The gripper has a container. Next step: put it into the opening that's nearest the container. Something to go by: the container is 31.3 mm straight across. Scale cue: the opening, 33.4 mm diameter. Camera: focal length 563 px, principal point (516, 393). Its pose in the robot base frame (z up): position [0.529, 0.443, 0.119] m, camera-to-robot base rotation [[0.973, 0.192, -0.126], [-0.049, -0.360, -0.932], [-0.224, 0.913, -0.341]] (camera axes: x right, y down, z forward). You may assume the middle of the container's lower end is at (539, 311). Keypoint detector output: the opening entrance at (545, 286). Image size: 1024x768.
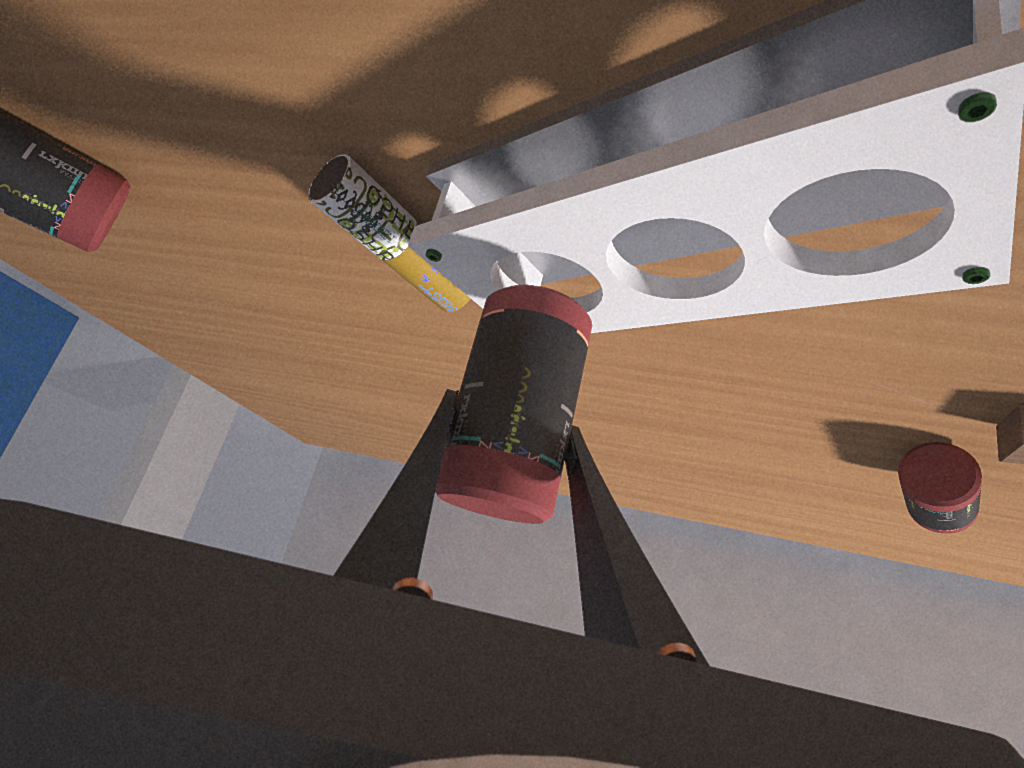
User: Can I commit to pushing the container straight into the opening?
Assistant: Yes. It's lined up and straight, so push it straight in.
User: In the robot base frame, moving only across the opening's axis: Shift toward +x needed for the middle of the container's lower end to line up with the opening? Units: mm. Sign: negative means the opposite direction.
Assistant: 0.1
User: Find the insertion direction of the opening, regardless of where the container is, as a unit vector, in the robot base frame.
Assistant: [0.00, 0.00, -1.00]
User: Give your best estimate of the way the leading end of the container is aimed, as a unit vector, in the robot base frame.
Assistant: [0.00, 0.00, -1.00]
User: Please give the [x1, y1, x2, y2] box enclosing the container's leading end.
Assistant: [493, 284, 586, 334]
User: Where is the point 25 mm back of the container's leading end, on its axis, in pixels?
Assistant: (519, 391)
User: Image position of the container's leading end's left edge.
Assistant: (493, 300)
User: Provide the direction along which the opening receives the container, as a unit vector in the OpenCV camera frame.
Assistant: [0.22, -0.91, 0.34]
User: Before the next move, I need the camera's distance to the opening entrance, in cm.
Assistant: 16.7 cm
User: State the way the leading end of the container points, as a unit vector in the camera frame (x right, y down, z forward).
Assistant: [0.23, -0.91, 0.34]
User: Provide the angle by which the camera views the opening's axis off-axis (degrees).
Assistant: 59°
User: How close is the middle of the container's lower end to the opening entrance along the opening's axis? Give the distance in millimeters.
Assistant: 8.4 mm
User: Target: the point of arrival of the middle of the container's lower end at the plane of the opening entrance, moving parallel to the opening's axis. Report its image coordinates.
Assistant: (545, 286)
